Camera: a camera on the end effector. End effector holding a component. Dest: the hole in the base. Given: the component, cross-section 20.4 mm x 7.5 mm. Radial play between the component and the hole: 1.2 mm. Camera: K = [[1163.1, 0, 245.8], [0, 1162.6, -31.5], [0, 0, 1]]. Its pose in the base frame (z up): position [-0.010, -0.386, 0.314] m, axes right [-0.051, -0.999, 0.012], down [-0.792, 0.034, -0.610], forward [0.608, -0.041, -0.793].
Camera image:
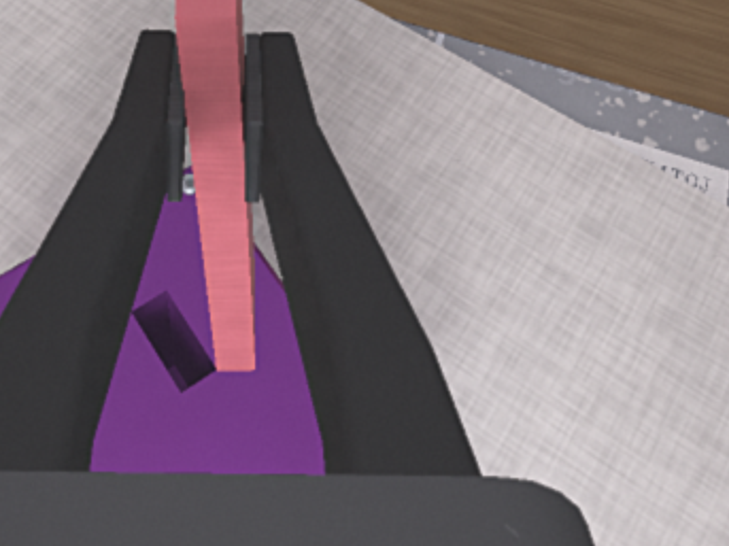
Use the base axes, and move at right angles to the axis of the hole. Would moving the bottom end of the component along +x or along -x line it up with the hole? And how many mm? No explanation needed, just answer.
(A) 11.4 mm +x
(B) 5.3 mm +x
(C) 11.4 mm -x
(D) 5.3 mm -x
A
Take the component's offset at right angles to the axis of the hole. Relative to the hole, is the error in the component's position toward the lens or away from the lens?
Toward the lens
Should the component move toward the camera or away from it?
away
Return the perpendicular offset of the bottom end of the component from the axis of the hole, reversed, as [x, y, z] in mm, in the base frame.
[11.4, 13.9, 0.0]
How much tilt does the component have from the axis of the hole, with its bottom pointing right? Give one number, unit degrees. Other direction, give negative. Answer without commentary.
2
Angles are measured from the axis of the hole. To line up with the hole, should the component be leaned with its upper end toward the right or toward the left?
Its upper end should be leaned toward the right.
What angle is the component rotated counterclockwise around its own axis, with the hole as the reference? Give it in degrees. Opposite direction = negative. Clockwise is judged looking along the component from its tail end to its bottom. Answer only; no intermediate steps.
-34
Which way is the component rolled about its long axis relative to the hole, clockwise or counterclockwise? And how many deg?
34 deg clockwise
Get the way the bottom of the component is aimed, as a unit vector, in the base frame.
[-0.06, -0.04, -1.00]
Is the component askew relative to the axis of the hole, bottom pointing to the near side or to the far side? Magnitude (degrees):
3 deg to the near side
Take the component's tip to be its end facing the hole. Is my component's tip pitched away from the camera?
No.
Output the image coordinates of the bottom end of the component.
[236, 320]
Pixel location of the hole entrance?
[173, 340]
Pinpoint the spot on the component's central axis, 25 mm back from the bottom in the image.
[231, 262]
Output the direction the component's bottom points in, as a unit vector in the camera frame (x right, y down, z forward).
[0.03, 0.65, 0.76]
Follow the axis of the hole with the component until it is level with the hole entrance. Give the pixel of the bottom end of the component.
[235, 387]
